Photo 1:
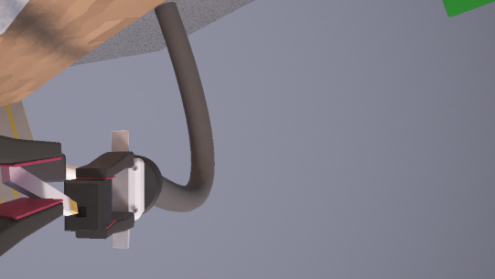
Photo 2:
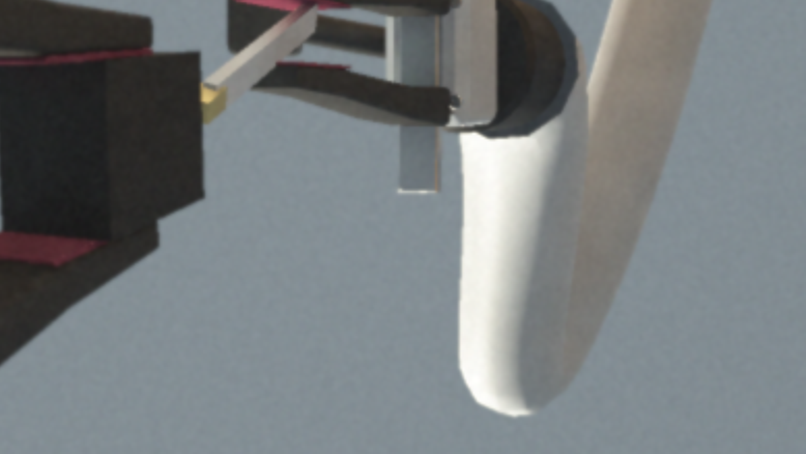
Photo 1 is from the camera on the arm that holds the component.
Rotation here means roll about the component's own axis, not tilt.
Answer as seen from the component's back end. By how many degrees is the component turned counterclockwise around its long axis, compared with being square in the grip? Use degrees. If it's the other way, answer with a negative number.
16

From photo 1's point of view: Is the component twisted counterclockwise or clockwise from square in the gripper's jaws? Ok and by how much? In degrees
Counterclockwise, 16°

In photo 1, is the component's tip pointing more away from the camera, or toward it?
Away

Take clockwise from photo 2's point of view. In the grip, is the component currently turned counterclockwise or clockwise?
Clockwise
